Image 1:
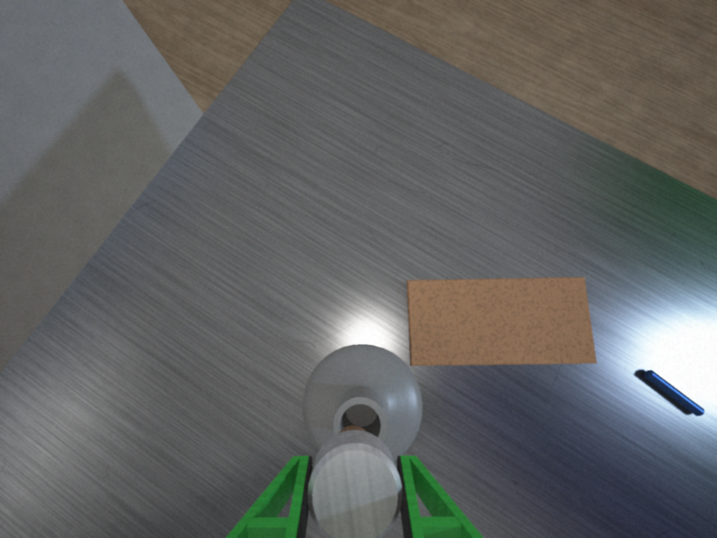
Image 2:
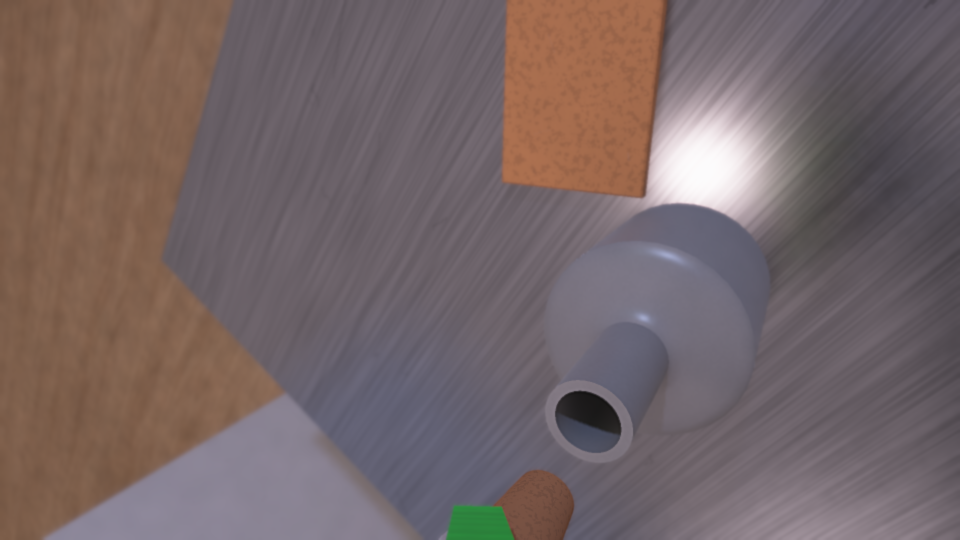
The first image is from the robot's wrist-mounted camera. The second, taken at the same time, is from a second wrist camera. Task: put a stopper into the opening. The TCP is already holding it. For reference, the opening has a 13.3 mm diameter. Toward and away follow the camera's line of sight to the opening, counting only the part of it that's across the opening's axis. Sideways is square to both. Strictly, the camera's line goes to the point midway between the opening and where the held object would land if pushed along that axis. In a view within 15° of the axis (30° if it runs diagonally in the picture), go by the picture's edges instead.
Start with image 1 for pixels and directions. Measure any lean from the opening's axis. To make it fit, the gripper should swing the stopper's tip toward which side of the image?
Right
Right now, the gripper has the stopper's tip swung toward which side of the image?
Left
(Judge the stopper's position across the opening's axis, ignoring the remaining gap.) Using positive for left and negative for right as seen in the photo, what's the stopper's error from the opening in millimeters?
+2 mm
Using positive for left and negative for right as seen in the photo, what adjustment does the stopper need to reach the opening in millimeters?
-2 mm
